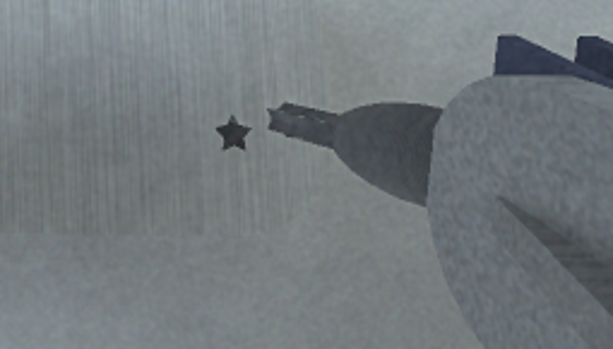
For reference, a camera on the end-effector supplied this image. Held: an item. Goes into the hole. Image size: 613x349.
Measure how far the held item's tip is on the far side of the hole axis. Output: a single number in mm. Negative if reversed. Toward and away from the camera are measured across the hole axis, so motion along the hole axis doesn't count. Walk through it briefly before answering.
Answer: Tip at x=279, y=118, hole at x=233, y=134
Gap along the axis ≈ 11.3 mm
Pushed straight in, it lands at x=230, y=105
Its miss has a component of 9.4 px nearer to the camera
Scale that way ≈ 8.17 px/mm
Offset = 9.4 / 8.17 = 1.2 mm
=> -1.2

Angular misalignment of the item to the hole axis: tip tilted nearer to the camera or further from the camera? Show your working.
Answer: Tip at x=279, y=118
10 mm back along its center line: x=341, y=134
If it were straight, that would be at x=331, y=133
The difference has a component of 11.0 px further from the camera
At about 9.68 px/mm, that's 11.0 / 9.68 = 1.1 mm
Its tail end leans asin(1.1 / 10) = 6° that way, so its tip points nearer to the camera
=> nearer

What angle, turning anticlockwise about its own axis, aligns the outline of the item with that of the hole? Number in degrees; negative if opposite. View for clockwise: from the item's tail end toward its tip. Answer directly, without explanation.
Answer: +20
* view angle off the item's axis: 36°
